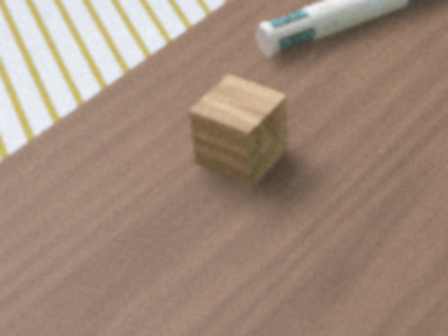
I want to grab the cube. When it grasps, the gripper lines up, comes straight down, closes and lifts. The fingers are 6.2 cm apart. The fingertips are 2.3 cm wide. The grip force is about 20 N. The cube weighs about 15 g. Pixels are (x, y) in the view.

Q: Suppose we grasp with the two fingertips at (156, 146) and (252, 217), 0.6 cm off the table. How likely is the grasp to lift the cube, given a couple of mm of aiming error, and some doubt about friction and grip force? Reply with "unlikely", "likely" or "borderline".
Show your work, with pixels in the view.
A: Way in: clear.
The fingers overlap it by 2.3 cm from their tips.
They only catch its edge, so the first finger pushes it aside.
Answer: unlikely
